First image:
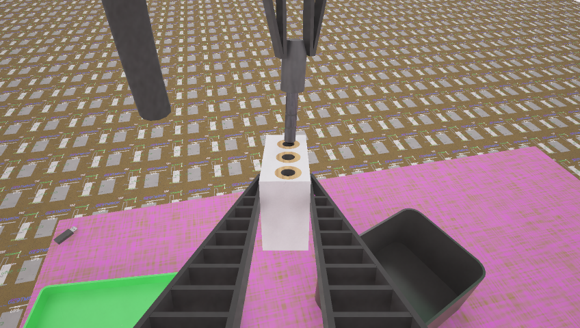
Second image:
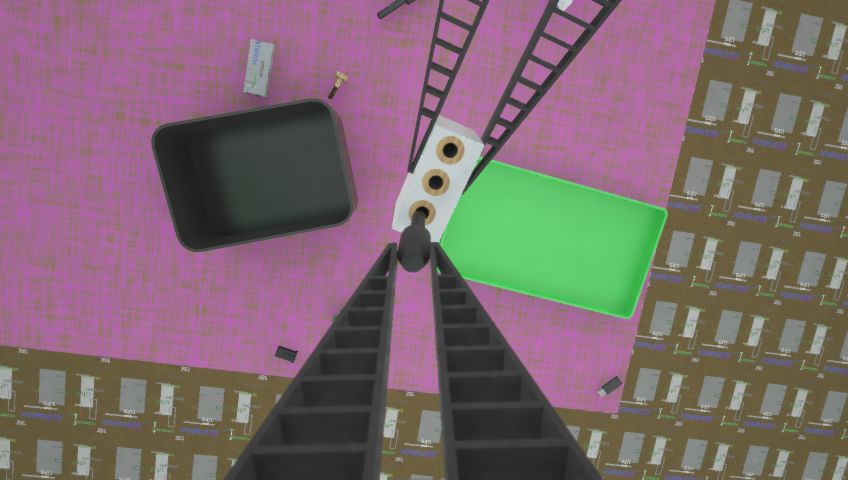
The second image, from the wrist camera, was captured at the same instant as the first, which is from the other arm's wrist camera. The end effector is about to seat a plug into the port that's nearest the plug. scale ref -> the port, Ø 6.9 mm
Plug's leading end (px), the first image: [289, 141]
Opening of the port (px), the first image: [288, 144]
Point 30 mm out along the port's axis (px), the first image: [288, 91]
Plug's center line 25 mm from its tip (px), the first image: [291, 98]
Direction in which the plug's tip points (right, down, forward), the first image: [-0.05, 0.87, 0.48]
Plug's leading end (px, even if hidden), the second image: [419, 216]
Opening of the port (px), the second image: [422, 213]
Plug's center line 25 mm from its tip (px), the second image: [416, 234]
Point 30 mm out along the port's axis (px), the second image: [422, 236]
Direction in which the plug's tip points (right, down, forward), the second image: [0.03, -0.35, 0.94]
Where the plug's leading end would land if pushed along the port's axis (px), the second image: [419, 216]
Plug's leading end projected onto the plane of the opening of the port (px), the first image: [289, 142]
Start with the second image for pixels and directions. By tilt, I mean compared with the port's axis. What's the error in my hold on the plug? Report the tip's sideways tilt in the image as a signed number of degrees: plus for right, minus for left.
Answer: 2°
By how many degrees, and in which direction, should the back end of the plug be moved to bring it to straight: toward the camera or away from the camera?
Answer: 2°, away from the camera
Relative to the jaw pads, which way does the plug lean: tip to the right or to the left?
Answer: Right
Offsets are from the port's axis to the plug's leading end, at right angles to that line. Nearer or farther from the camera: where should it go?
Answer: nearer
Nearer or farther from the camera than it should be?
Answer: farther
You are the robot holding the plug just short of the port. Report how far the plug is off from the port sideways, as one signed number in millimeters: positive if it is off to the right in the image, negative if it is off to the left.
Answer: -1.5 mm
